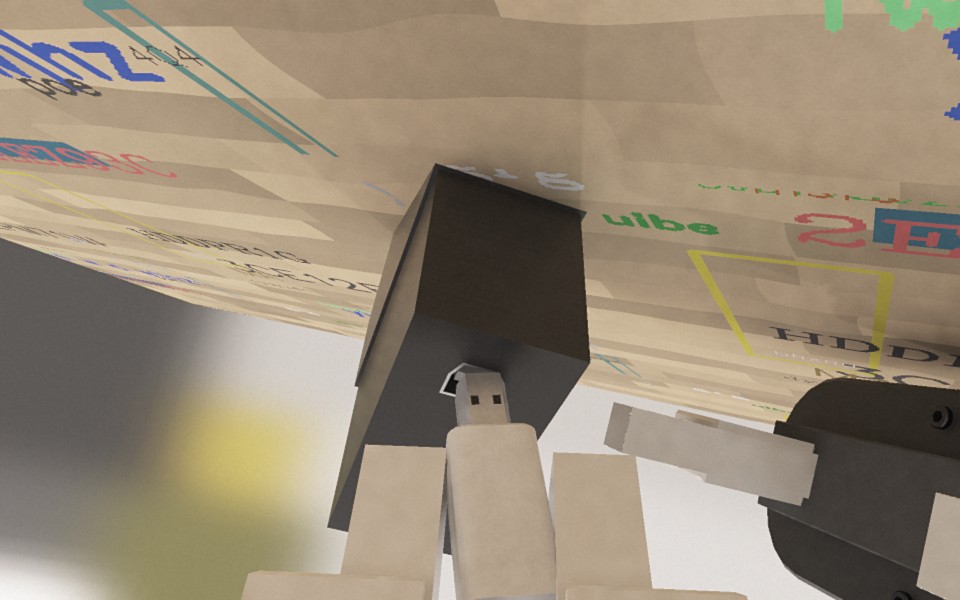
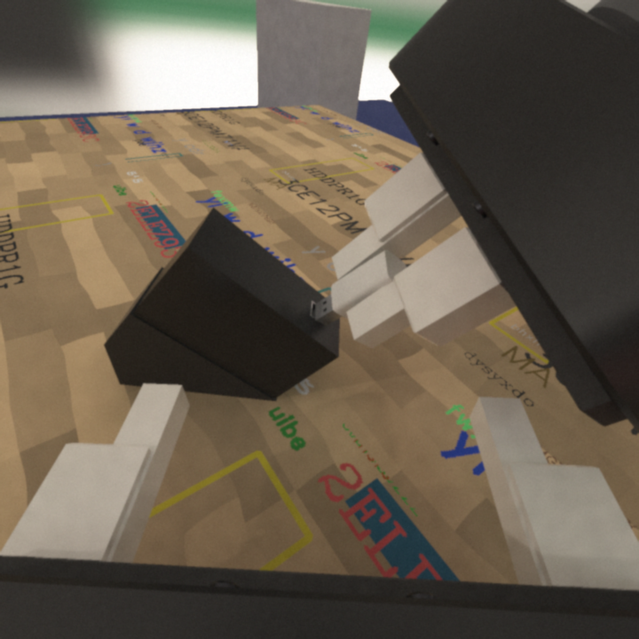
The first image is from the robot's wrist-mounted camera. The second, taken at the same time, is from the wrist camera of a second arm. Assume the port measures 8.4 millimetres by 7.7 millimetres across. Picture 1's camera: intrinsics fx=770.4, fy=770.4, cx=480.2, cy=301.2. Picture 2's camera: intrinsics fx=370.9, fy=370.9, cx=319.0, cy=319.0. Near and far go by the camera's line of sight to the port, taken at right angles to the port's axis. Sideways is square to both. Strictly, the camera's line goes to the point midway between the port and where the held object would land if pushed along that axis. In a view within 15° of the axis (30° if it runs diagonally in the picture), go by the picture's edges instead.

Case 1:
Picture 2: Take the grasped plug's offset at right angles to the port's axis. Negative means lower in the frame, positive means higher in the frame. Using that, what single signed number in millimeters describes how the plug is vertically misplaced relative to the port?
-1 mm

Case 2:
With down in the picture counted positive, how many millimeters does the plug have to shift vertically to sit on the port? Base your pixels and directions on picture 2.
-1 mm

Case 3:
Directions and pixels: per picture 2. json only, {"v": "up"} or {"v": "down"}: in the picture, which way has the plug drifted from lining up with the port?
{"v": "down"}

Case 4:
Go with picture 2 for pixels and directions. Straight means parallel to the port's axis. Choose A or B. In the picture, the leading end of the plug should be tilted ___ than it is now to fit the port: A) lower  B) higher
A

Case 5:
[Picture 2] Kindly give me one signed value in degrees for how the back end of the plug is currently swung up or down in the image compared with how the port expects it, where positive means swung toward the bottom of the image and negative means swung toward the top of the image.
+5°

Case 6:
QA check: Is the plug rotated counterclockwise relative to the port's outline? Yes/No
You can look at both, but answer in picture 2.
Yes

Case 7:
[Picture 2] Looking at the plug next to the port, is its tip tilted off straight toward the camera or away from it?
Its tip is tilted off away from the camera.

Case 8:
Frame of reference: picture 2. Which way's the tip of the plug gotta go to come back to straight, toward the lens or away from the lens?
Toward
